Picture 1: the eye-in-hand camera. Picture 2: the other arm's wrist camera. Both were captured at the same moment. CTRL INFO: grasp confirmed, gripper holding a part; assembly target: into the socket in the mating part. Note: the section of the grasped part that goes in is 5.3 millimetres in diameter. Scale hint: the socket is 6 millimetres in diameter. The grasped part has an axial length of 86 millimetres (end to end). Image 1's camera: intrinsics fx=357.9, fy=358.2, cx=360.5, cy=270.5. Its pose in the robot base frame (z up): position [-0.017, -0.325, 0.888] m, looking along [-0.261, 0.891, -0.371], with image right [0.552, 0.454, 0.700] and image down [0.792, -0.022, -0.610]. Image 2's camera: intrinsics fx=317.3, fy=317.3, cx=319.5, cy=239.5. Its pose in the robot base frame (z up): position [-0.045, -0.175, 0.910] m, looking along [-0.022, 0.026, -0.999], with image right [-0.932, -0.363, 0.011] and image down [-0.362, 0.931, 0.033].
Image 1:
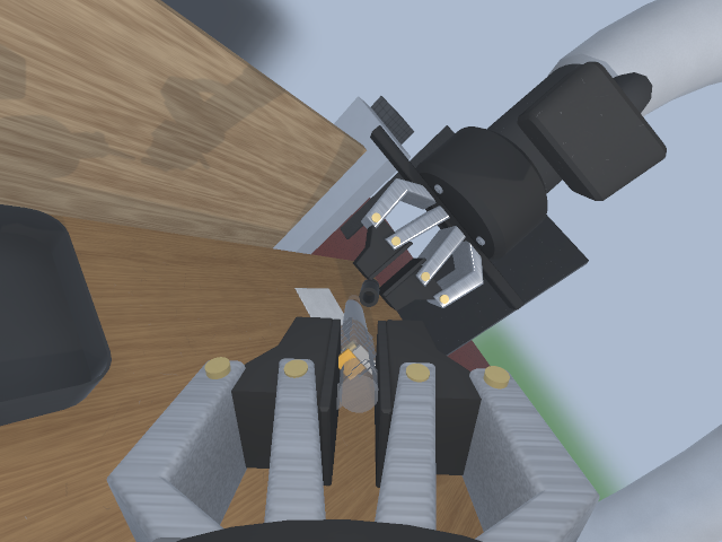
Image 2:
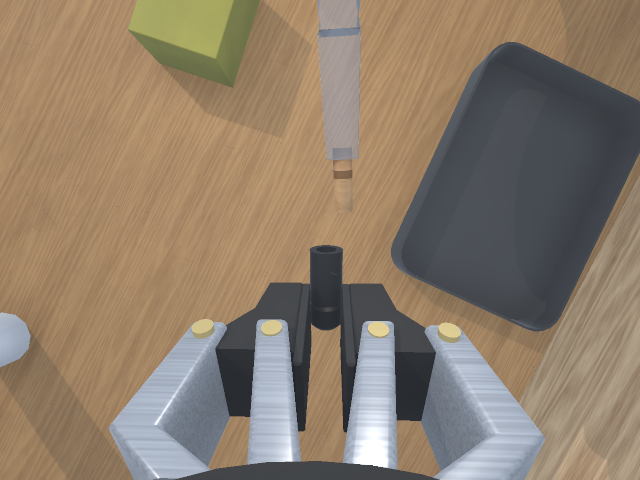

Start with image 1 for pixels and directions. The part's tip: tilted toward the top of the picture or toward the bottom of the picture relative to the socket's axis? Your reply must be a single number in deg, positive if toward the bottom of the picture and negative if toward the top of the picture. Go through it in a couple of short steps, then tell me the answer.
Tip at [353, 300]
50 mm back along its center line: [355, 337]
If it were straight, that would be at [340, 340]
The difference has a component of 3.3 px toward the top of the picture
At about 3.05 px/mm, that's 3.3 / 3.05 = 1.1 mm
Its back end leans asin(1.1 / 50) = 1° that way, so its tip points toward the bottom of the picture
So: 1

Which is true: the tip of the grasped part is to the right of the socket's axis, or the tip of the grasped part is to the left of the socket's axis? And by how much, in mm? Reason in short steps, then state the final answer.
Tip at [353, 300], socket at [368, 297]
Gap along the axis ≈ 10.5 mm
Pushed straight in, it lands at [355, 294]
Its miss has a component of 13.0 px to the left
Scale that way ≈ 2.09 px/mm
Offset = 13.0 / 2.09 = 6.2 mm
So: Left, 6.2 mm

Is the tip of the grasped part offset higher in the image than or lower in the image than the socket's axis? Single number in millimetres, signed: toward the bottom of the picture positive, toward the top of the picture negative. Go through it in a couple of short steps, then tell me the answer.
Tip at [353, 300], socket at [368, 297]
Gap along the axis ≈ 10.5 mm
Pushed straight in, it lands at [355, 294]
Its miss has a component of 2.5 px toward the top of the picture
Scale that way ≈ 2.04 px/mm
Offset = 2.5 / 2.04 = 1.2 mm
So: -1.2

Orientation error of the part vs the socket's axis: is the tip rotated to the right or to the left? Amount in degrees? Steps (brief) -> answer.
Tip at [353, 300]
50 mm back along its center line: [355, 337]
If it were straight, that would be at [340, 340]
The difference has a component of 15.8 px to the right
At about 3.19 px/mm, that's 15.8 / 3.19 = 5.0 mm
Its back end leans asin(5.0 / 50) = 6° that way, so its tip points to the left
So: Left, 6°
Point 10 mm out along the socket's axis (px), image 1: [367, 302]
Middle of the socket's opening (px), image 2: [326, 249]
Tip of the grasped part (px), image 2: [343, 211]
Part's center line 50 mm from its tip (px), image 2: [338, 8]
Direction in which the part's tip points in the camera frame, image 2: [0.05, 0.94, 0.33]
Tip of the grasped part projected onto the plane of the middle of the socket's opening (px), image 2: [343, 245]

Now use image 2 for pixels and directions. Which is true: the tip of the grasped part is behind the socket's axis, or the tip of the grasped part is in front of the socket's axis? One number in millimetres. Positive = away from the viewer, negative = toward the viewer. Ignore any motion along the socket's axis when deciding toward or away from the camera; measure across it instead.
4.0

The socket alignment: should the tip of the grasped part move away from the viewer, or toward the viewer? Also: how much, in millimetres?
Toward, 4.0 mm
